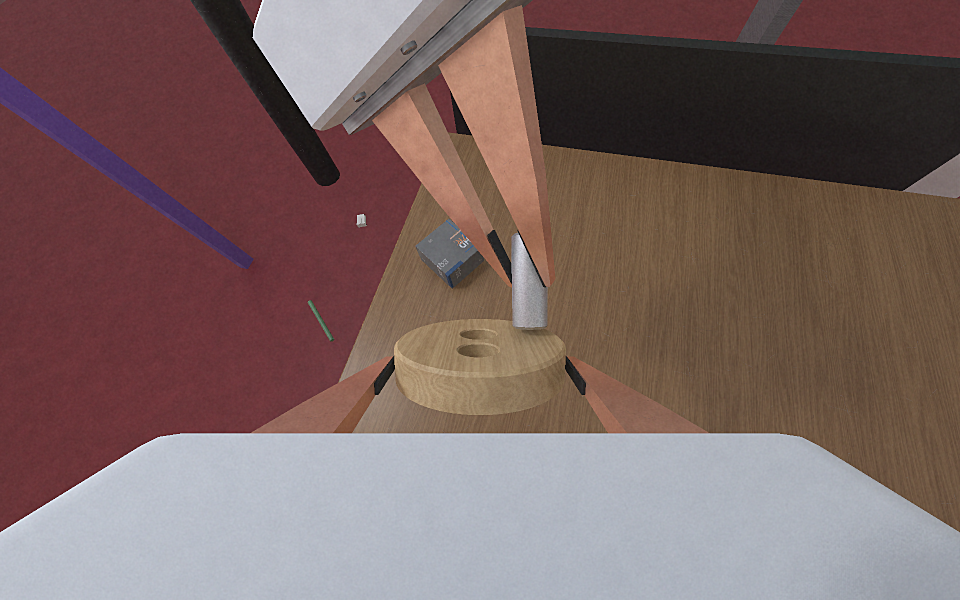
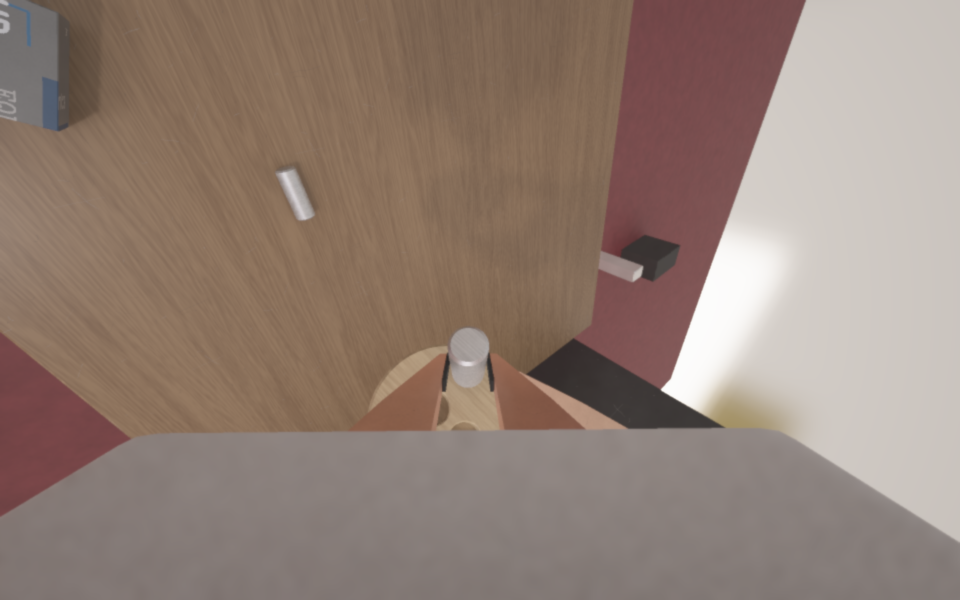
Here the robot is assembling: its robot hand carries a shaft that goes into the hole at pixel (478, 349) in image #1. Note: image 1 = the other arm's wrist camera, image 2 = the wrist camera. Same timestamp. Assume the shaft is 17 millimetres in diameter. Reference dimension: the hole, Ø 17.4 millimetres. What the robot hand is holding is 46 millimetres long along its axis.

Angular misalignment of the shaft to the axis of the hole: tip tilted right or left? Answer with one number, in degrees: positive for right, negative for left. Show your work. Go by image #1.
Tip at x=529, y=327
30 mm back along its center line: x=529, y=266
If it were straight, that would be at x=531, y=266
The difference has a component of 1.9 px left
At about 2.11 px/mm, that's 1.9 / 2.11 = 0.9 mm
Its back end leans asin(0.9 / 30) = 2° that way, so its tip points right
Answer: 2

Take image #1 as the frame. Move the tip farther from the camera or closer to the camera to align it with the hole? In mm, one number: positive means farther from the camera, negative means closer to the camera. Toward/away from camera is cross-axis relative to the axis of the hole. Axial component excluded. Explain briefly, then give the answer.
Tip at x=529, y=327, hole at x=478, y=349
Gap along the axis ≈ 3.1 mm
Pushed straight in, it lands at x=529, y=334
Its miss has a component of 16.6 px farther from the camera
Scale that way ≈ 0.69 px/mm
Offset = 16.6 / 0.69 = 24.1 mm
Answer: -24.1

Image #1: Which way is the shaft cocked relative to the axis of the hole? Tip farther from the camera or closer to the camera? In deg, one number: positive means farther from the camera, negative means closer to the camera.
-9
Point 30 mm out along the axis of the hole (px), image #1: x=478, y=279
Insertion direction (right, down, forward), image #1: [0.00, 0.98, 0.20]
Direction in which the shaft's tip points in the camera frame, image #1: [0.02, 1.00, 0.04]
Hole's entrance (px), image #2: x=464, y=440
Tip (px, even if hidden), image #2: x=468, y=371
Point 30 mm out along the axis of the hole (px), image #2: x=473, y=443
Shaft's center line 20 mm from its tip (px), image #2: x=468, y=361
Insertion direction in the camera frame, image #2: [-0.16, 0.34, 0.93]
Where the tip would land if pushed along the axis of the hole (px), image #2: x=467, y=372

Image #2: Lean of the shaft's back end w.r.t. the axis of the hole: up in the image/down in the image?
Up

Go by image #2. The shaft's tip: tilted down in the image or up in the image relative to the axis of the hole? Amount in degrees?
6 deg down

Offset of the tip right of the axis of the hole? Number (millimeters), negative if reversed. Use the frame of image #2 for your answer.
0.8

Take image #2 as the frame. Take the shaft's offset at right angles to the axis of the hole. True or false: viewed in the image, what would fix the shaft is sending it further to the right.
False
